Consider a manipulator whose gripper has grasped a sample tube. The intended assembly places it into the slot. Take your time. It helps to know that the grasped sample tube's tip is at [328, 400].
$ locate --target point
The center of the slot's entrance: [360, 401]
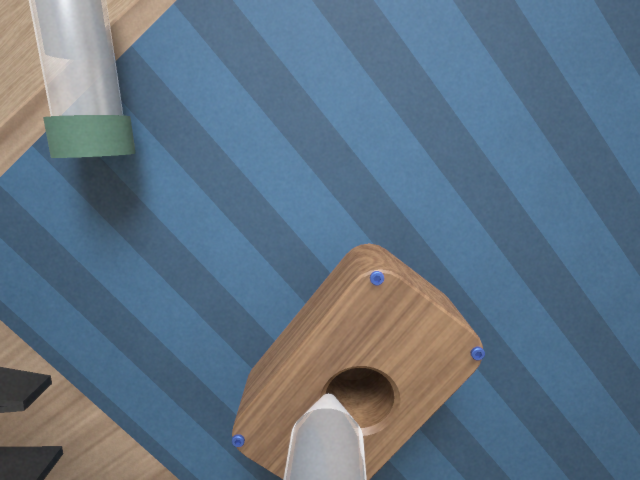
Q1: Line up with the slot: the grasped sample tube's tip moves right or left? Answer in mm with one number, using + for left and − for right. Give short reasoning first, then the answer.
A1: Tip at [328, 400], slot at [360, 401]
Gap along the axis ≈ 2.6 mm
Pushed straight in, it lands at [328, 396]
Its miss has a component of 31.0 px left
Scale that way ≈ 2.6 px/mm
Offset = 31.0 / 2.6 = 11.9 mm
Final answer: -11.9
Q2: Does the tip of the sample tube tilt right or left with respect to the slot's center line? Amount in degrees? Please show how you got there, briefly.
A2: Tip at [328, 400]
30 mm back along its center line: [326, 459]
If it were straight, that would be at [330, 462]
The difference has a component of 4.3 px left
At about 3.26 px/mm, that's 4.3 / 3.26 = 1.3 mm
Its back end leans asin(1.3 / 30) = 2° that way, so its tip points right
Final answer: Right, 2°
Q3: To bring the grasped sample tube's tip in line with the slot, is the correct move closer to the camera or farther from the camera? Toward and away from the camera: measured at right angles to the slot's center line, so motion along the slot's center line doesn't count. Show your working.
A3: Tip at [328, 400], slot at [360, 401]
Gap along the axis ≈ 2.6 mm
Pushed straight in, it lands at [328, 396]
Its miss has a component of 8.0 px closer to the camera
Scale that way ≈ 2.26 px/mm
Offset = 8.0 / 2.26 = 3.5 mm
Final answer: Farther
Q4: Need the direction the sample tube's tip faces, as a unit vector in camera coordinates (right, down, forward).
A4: [0.05, -0.23, 0.97]
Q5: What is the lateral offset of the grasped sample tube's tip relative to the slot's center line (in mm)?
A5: 12.4 mm
